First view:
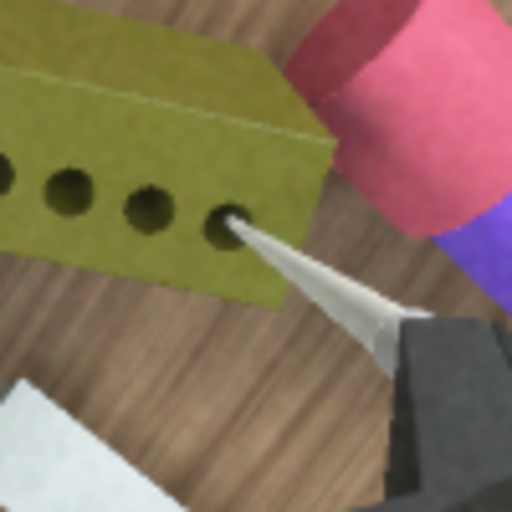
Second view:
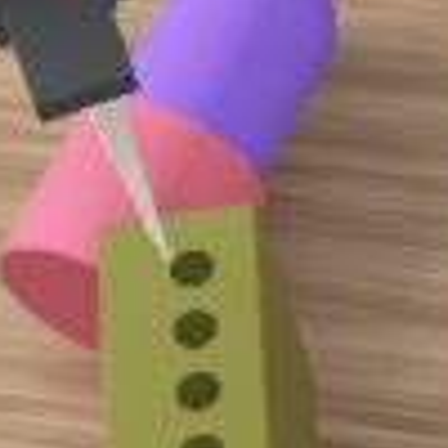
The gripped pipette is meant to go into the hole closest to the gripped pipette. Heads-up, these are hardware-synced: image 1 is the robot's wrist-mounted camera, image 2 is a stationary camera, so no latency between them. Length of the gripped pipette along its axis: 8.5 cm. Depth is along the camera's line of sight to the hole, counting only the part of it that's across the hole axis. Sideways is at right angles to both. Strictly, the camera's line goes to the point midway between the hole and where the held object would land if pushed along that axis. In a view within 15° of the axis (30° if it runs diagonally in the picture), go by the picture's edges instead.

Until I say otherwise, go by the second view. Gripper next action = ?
Swing the gripped pipette's rear end 15° closer to the camera, pivoting on its leading end. Move the gripped pipette 3 mm right and 1 mm farther from the camera. Then guide it straight in.

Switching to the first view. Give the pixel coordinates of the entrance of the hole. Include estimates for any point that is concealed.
(228, 227)

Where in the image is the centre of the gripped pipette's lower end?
(231, 221)

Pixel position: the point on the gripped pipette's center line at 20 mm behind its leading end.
(303, 272)

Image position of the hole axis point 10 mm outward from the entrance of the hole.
(240, 254)

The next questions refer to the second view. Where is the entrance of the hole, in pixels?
(192, 268)

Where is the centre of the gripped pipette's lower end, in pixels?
(167, 258)

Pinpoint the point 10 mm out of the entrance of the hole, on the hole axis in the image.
(179, 234)

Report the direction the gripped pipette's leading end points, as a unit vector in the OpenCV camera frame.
[0.17, 0.69, 0.71]

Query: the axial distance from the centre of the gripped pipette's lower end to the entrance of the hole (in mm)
6

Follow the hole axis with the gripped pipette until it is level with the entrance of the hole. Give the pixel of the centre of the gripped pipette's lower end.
(175, 278)

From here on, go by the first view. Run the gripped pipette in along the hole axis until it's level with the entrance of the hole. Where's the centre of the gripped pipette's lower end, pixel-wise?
(224, 207)
